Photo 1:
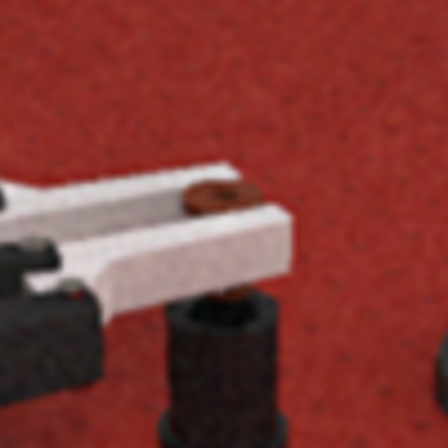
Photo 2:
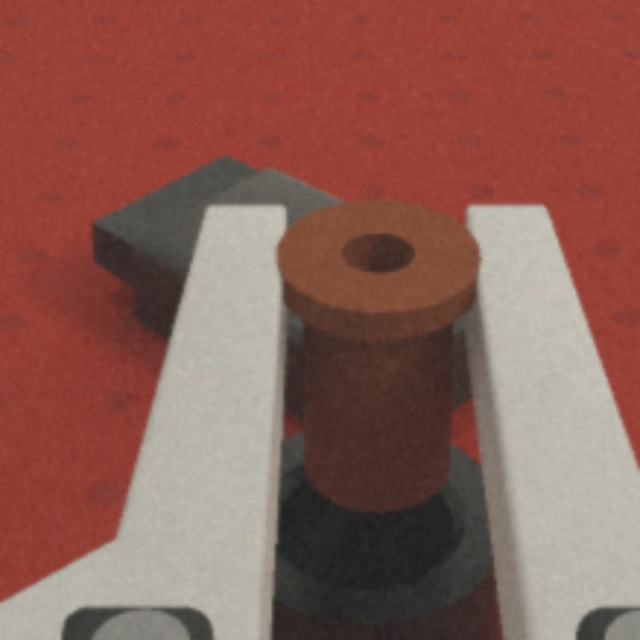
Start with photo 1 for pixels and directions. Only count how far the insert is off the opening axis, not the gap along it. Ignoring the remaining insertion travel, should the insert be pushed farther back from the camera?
Yes.
